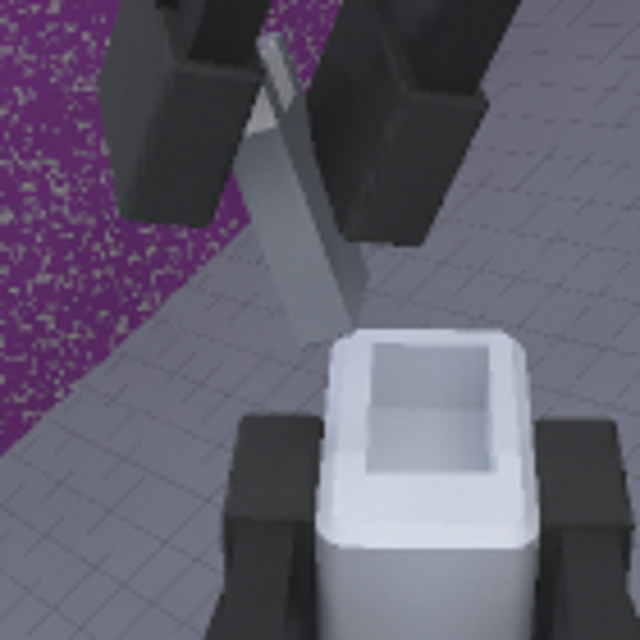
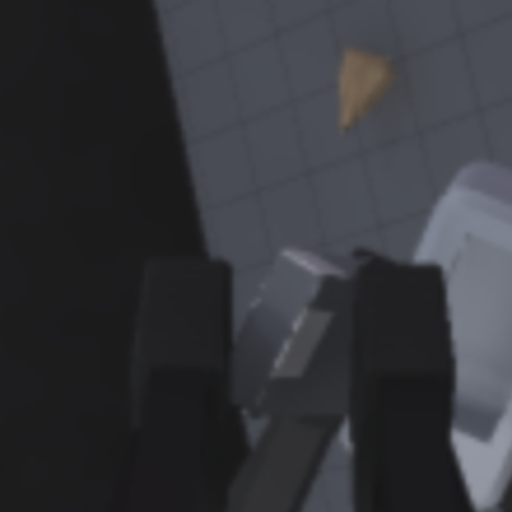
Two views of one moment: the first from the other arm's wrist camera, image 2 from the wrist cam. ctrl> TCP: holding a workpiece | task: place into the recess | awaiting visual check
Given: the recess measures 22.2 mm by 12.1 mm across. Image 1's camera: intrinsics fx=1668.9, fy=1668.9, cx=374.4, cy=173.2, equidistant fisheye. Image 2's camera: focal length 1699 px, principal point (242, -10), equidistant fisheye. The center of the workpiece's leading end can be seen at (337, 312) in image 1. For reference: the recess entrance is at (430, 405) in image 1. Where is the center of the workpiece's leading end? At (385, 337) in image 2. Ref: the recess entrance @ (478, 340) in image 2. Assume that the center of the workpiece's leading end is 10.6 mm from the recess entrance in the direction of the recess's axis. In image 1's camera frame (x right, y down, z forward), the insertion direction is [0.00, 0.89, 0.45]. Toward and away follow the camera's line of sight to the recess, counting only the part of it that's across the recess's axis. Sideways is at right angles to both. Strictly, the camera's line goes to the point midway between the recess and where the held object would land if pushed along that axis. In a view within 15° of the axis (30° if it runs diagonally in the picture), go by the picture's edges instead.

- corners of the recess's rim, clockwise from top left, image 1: (372, 343), (488, 345), (495, 473), (365, 471)
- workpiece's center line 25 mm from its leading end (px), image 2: (272, 333)
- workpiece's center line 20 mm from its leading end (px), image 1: (265, 118)
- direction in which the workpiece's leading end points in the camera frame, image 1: [0.33, 0.91, 0.24]

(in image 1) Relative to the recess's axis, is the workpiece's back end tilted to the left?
yes

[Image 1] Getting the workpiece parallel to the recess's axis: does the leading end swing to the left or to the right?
left
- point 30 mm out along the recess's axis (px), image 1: (436, 128)
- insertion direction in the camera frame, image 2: [0.28, -0.11, 0.95]

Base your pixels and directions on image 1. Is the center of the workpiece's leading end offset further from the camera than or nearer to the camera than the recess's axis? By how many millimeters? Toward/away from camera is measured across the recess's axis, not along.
0 mm
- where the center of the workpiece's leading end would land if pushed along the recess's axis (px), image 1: (338, 403)

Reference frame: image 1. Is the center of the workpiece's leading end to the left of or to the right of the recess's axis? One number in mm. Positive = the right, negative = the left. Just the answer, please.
-9

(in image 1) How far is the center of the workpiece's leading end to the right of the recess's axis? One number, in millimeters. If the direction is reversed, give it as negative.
-9

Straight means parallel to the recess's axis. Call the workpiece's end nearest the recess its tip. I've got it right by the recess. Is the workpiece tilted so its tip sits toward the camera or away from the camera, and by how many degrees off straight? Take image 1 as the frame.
Tip toward the camera, 11.6°

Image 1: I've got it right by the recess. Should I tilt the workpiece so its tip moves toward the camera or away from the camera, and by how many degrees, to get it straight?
Tip away from the camera, 11.6°

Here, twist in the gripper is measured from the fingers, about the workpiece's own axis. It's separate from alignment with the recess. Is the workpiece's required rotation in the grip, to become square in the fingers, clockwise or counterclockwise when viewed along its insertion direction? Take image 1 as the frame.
Counterclockwise
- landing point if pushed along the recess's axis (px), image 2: (404, 308)
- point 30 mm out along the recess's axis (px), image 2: (430, 436)
